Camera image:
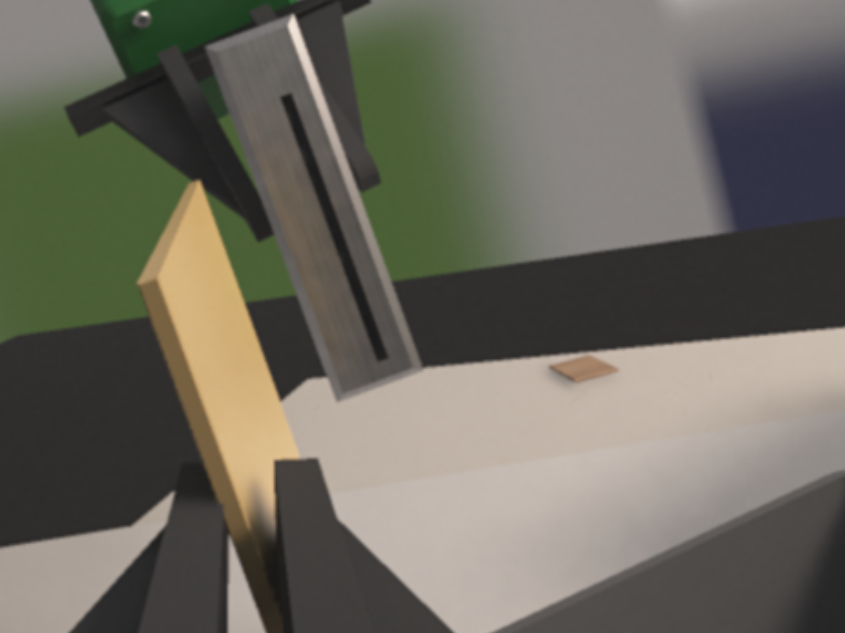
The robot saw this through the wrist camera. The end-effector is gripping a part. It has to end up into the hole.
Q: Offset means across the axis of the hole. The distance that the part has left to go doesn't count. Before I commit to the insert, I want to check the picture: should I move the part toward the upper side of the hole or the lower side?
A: Move it toward the upper side in the picture.

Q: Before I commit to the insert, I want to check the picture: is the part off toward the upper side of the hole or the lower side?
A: It's off toward the lower side in the picture.

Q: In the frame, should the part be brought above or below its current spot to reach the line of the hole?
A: Above

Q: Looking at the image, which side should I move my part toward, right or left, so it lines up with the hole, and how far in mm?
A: Right, 18 mm

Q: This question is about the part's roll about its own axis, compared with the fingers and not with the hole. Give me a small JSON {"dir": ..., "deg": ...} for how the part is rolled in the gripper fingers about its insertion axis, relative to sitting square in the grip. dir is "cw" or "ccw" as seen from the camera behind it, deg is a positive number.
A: {"dir": "ccw", "deg": 18.1}

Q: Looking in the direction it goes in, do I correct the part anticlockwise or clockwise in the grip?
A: clockwise
